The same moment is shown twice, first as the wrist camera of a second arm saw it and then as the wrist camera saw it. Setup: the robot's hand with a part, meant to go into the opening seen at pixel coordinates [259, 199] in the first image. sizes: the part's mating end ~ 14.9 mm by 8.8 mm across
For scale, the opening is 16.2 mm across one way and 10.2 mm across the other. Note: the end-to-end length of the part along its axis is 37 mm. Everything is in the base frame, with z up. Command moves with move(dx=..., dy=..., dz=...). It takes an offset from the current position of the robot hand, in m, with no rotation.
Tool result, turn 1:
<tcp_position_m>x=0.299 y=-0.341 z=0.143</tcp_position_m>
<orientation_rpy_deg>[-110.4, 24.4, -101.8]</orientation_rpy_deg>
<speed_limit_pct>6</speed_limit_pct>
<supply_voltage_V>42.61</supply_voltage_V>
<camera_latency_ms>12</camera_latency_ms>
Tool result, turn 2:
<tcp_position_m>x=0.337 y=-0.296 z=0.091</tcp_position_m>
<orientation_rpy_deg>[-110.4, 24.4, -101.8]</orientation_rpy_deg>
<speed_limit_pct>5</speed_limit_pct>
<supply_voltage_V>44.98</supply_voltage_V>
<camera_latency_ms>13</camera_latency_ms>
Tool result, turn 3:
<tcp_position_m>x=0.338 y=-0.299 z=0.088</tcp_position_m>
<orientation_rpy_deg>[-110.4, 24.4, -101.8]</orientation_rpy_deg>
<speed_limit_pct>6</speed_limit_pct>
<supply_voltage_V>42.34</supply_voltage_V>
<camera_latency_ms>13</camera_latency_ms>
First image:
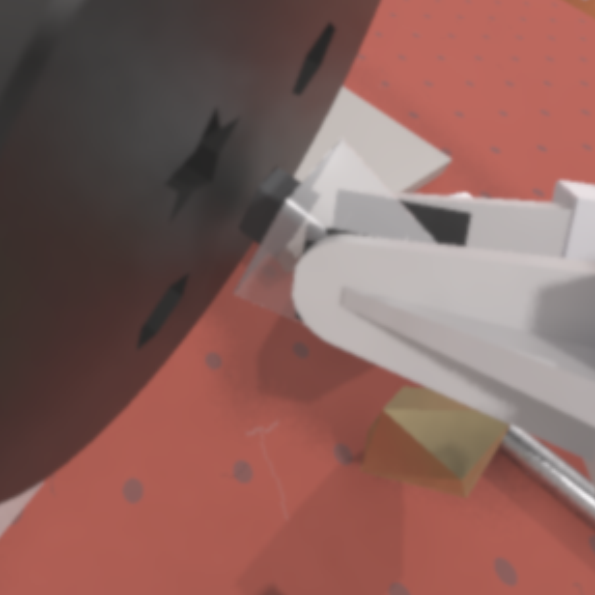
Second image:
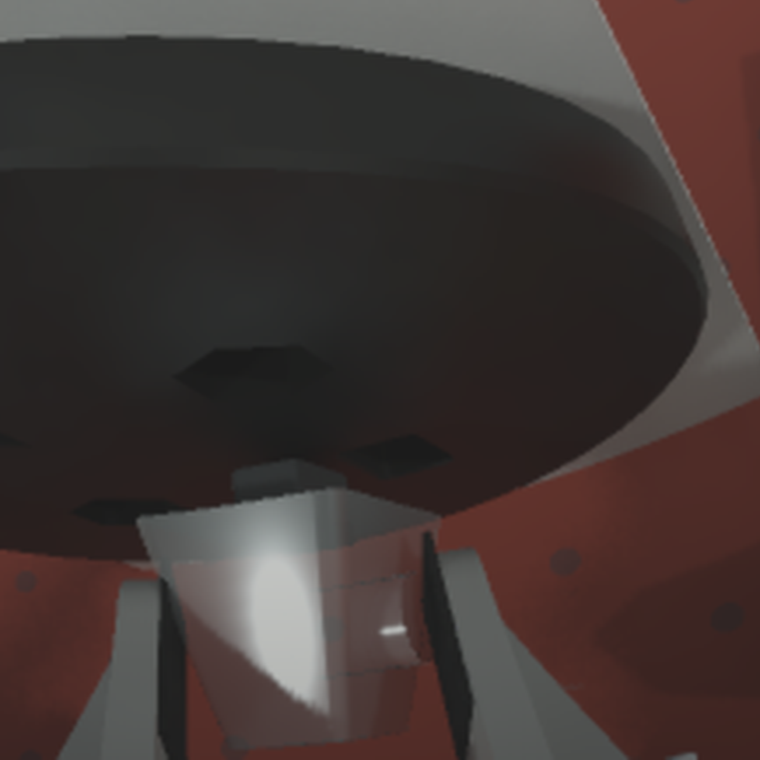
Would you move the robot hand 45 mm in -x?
move(dx=-0.045, dy=0.000, dz=0.000)
